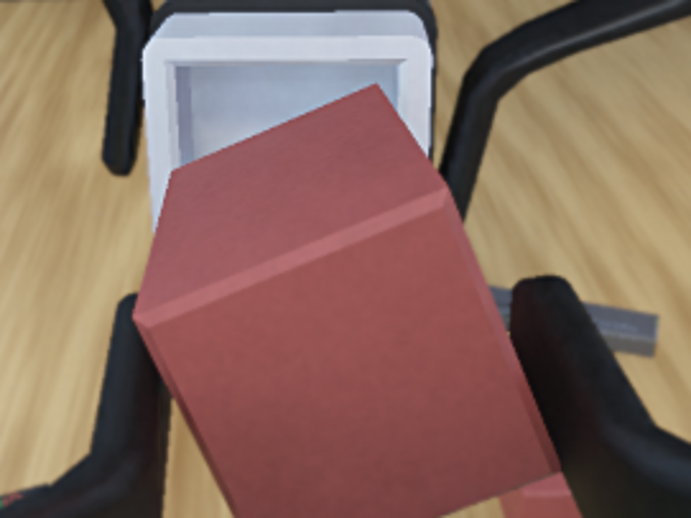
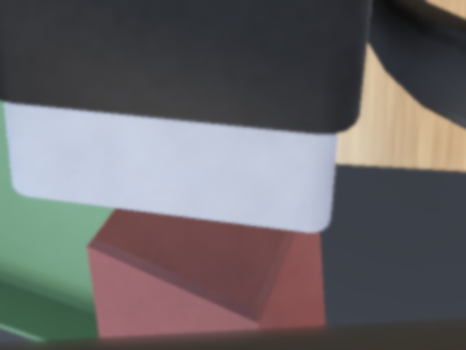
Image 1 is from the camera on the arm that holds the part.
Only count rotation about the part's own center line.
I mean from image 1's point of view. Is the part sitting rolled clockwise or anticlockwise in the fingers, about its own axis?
Anticlockwise

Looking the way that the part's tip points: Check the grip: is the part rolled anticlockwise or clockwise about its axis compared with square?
Anticlockwise

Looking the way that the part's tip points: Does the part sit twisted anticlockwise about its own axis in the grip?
Yes

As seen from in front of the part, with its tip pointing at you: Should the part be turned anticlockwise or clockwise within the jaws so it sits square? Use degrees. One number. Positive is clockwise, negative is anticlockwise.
-21
